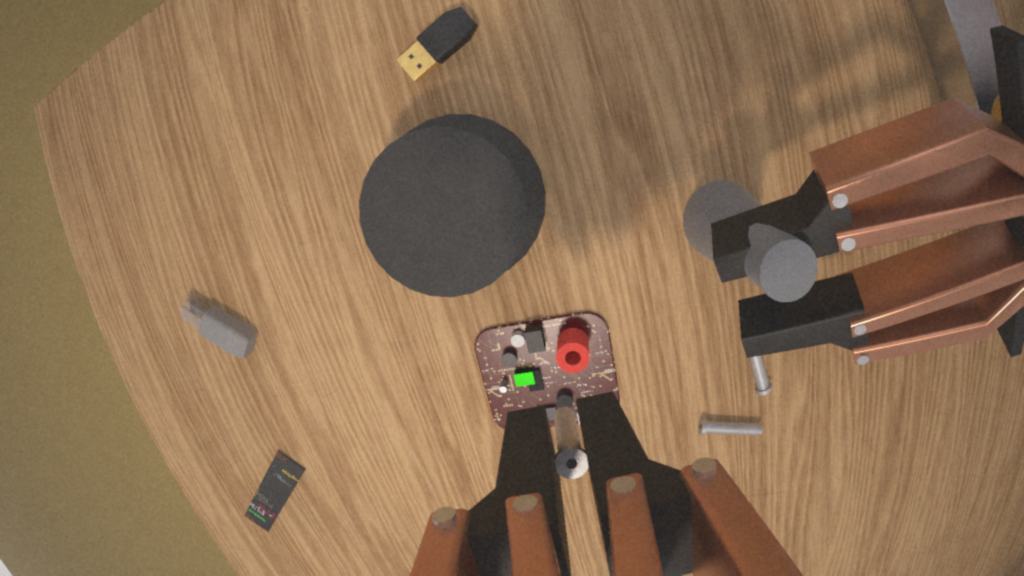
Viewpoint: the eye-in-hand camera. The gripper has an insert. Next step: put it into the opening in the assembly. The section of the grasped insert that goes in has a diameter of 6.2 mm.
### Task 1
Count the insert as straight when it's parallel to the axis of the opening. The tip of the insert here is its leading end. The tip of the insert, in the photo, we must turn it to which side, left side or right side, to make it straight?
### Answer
right
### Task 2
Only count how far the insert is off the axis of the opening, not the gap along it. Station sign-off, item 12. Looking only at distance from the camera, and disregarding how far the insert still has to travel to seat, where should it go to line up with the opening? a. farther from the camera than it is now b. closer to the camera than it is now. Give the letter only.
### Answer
a
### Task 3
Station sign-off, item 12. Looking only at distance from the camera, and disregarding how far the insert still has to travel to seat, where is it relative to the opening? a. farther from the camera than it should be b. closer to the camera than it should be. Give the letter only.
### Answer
b
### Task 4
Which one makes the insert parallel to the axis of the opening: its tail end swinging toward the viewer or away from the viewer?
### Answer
away
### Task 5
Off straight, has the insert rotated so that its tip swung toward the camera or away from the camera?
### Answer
Away from the camera
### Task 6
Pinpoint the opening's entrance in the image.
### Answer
(572, 358)
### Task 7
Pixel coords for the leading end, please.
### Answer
(564, 416)
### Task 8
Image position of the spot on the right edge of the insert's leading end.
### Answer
(574, 416)
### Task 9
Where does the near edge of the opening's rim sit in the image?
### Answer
(573, 350)
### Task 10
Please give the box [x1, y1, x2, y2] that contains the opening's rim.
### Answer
[564, 350, 580, 365]
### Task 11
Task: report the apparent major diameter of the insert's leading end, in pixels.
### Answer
21
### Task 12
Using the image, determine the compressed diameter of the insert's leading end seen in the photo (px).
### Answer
19
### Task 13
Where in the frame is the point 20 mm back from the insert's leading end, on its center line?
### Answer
(568, 444)
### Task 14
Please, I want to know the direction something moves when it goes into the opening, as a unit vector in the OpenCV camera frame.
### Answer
[0.11, -0.31, 0.94]
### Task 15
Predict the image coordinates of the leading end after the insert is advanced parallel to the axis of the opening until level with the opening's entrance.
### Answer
(567, 336)
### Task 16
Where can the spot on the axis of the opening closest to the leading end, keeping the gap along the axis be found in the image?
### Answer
(571, 442)
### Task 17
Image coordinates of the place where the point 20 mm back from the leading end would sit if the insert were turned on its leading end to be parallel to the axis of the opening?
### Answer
(562, 456)
